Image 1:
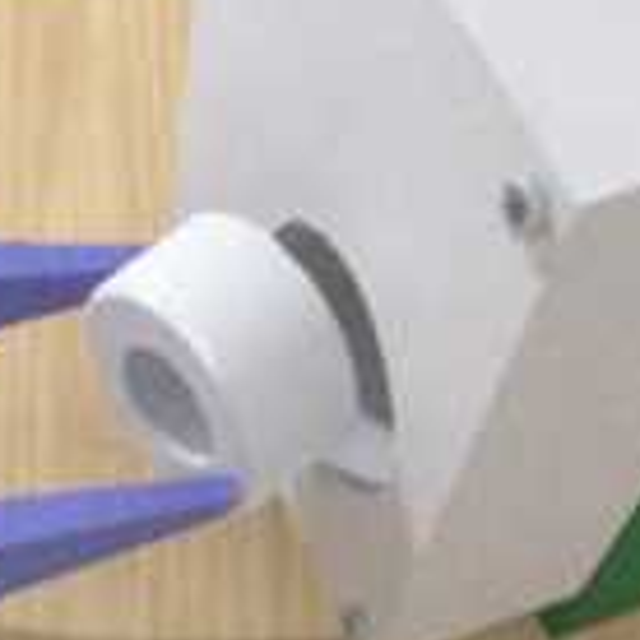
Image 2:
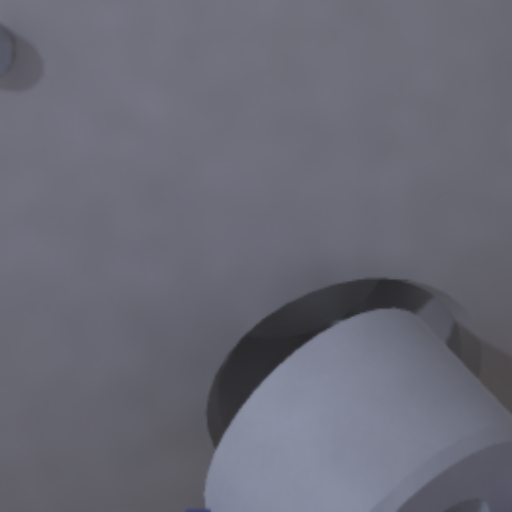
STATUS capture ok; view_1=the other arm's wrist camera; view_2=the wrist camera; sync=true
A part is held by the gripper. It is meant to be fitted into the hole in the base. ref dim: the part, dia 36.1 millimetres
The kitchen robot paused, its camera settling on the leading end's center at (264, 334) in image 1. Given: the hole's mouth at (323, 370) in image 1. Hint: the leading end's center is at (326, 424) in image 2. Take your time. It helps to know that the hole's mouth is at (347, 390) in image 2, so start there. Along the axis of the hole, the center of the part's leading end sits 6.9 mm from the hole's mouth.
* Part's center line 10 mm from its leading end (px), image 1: (208, 375)

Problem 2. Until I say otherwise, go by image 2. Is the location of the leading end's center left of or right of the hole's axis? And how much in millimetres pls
4.2 mm left

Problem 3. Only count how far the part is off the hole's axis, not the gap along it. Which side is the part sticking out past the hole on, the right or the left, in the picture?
left

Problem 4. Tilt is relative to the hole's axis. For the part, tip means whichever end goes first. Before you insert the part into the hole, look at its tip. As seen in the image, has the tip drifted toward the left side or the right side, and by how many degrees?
The left side, 16 degrees

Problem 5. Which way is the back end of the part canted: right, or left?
It's canted right.

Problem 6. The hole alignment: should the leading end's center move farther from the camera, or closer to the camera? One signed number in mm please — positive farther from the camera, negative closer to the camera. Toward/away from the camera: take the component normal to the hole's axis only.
+5.8

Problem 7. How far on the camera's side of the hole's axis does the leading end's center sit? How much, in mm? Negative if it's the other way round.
+5.8
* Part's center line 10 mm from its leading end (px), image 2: (380, 501)
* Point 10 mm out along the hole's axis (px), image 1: (257, 393)
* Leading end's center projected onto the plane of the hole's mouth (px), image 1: (310, 318)
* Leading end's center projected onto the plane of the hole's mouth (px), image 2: (309, 375)

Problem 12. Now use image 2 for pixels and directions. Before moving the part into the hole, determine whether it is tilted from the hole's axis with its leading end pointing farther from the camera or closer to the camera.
Closer

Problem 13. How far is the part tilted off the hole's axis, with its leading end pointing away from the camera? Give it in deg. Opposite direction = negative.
-8
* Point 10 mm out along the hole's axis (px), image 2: (376, 463)
